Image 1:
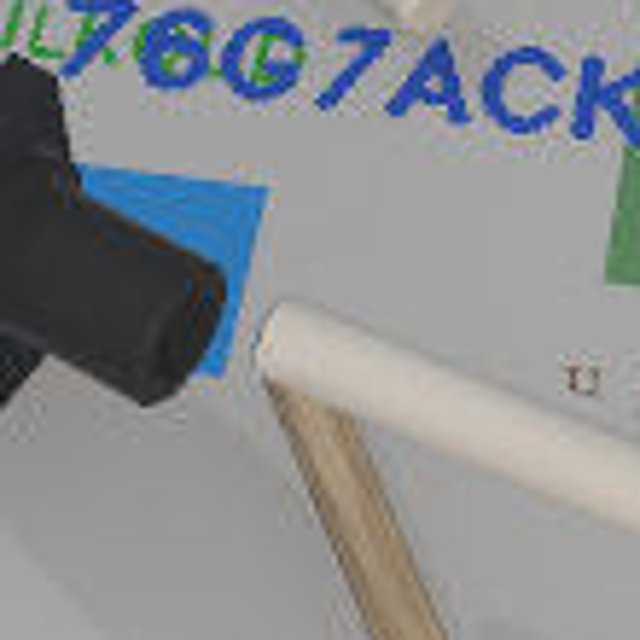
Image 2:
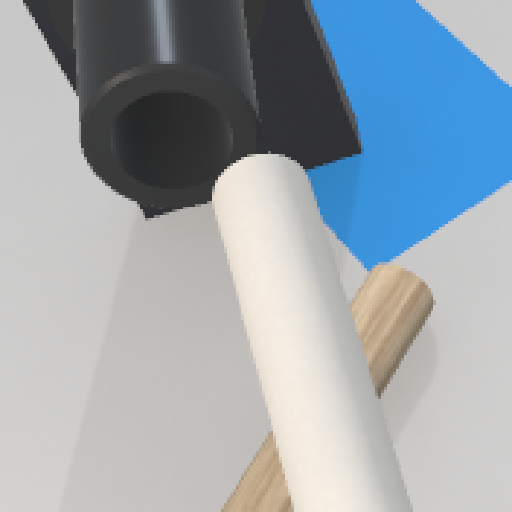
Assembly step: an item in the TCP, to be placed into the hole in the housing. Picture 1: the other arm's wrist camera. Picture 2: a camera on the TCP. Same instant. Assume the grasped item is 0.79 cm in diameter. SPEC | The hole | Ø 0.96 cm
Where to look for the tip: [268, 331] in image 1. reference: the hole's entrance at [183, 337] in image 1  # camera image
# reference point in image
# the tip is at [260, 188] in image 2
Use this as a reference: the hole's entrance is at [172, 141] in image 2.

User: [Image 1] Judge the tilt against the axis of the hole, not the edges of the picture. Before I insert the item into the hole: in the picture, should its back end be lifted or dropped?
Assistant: Dropped

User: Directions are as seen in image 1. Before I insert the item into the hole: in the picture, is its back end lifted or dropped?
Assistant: Lifted

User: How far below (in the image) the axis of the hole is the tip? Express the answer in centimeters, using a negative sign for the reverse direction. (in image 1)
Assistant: -0.40

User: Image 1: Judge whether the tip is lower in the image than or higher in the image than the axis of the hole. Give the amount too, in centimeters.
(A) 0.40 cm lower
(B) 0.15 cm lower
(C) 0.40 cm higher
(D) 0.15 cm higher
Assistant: C

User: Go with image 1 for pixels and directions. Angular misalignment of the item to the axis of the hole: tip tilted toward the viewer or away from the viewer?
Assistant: Toward

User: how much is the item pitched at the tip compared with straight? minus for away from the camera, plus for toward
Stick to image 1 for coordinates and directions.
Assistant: +3°

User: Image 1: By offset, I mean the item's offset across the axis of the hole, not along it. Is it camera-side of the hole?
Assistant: No.

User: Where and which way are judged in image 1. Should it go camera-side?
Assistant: Yes.
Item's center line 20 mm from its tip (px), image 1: [471, 417]
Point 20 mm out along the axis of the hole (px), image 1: [374, 441]
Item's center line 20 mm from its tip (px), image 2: [312, 368]
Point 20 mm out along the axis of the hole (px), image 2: [190, 325]
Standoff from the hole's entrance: 0.48 cm
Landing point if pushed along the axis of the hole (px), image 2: [254, 147]
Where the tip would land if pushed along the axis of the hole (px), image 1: [223, 307]

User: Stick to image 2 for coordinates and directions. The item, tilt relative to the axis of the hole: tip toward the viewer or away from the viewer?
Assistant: Away
